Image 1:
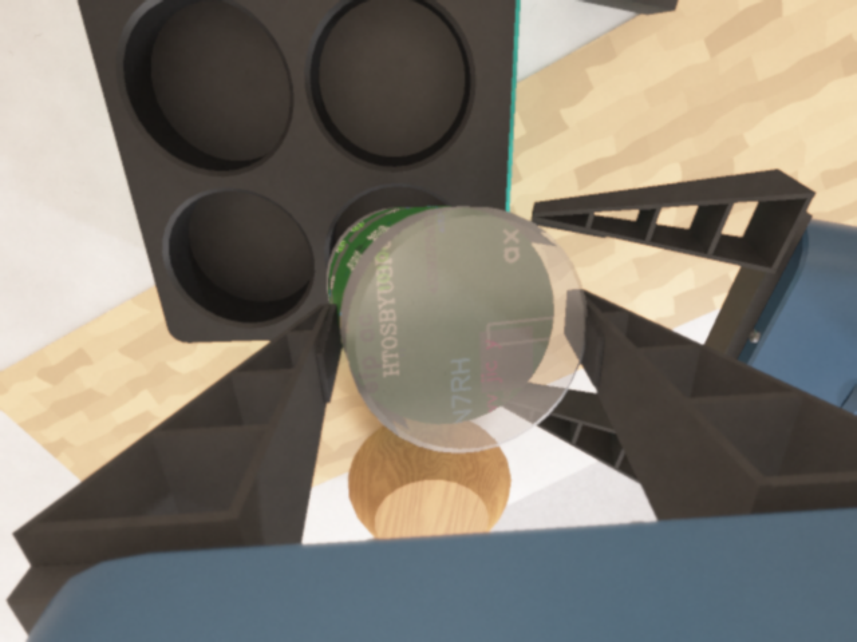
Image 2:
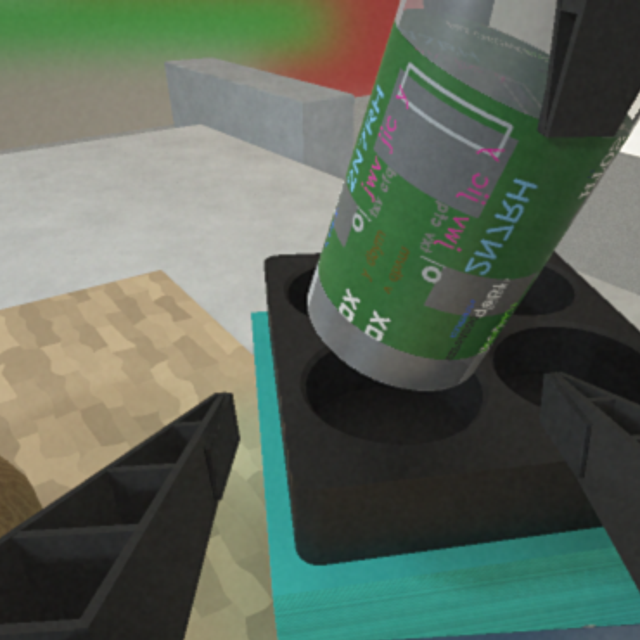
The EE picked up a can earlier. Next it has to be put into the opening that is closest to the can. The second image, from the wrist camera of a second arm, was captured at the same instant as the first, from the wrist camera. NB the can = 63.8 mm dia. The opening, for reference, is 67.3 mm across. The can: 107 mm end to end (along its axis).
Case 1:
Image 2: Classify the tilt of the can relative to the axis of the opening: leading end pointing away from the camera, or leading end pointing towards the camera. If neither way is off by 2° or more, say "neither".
away

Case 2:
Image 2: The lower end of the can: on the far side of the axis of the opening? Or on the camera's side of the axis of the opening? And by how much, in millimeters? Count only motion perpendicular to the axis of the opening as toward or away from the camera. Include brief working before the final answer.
Image 2: leading end at (394, 326), opening at (394, 381)
Image 1: leading end at (399, 280), opening at (398, 257)
Let g be the gap along the axis, d the offset away from image 2's camera, and s the offset to the right in image 2
s ≈ -1.7 mm
In image 2 it looks 19.1 mm out along the axis: 0.81 g + 0.59 d = 19.1
In image 1 it looks 0.7 mm across the axis (right is positive): -0.98 d + 0.19 s = 0.7
Solving: g = 24.3 mm, d = -1.0 mm
=> 1.0 mm to the camera's side

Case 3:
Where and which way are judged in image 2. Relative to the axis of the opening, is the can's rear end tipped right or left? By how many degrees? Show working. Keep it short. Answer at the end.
Leading end at (394, 326)
50 mm back along its center line: (455, 198)
If it were straight, that would be at (406, 179)
The difference has a component of 49.9 px right
At about 3.43 px/mm, that's 49.9 / 3.43 = 14.5 mm
Its rear end leans asin(14.5 / 50) = 17° that way, so its leading end points left
=> 17° right

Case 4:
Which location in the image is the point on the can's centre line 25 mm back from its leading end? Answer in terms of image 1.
(410, 289)

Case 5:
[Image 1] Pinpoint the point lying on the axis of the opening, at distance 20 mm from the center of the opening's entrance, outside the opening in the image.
(398, 273)

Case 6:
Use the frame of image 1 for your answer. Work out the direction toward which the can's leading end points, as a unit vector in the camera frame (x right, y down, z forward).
[-0.23, -0.20, 0.95]

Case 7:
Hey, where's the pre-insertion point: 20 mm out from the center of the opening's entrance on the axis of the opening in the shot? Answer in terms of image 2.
(398, 335)

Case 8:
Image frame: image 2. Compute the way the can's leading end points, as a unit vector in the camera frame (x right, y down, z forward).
[-0.31, 0.64, 0.71]

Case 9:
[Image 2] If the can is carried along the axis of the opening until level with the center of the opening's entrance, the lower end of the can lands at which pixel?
(389, 382)

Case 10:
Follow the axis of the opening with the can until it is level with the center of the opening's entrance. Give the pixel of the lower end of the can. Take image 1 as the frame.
(400, 261)
